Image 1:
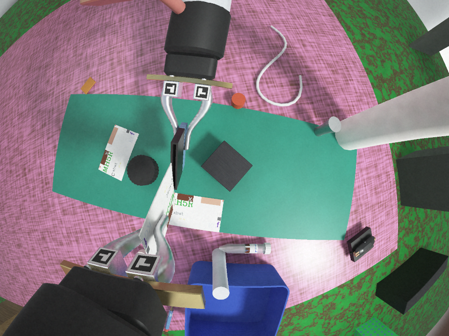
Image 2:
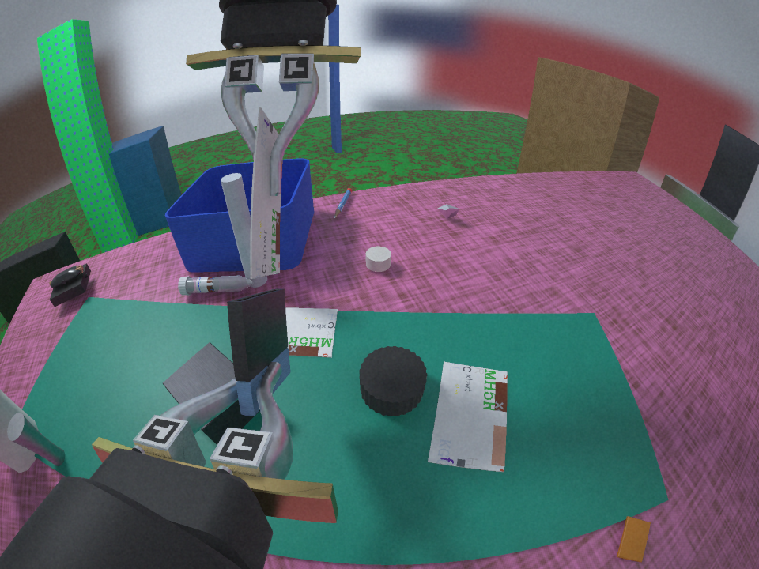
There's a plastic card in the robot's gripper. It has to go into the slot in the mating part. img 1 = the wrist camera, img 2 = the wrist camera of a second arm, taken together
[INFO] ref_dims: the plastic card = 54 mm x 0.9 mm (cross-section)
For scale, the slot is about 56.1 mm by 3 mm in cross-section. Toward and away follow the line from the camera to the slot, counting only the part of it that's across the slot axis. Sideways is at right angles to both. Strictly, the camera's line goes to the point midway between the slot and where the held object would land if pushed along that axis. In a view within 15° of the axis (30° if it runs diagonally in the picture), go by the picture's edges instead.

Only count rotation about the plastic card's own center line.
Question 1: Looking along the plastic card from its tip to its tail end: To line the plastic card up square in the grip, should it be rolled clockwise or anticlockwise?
clockwise

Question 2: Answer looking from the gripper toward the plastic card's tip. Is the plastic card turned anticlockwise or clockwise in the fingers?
clockwise

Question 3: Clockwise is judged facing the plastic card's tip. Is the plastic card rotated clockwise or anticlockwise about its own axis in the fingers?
anticlockwise

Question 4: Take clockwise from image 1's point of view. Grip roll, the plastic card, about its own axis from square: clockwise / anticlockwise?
clockwise

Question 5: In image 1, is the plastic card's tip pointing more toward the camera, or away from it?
away
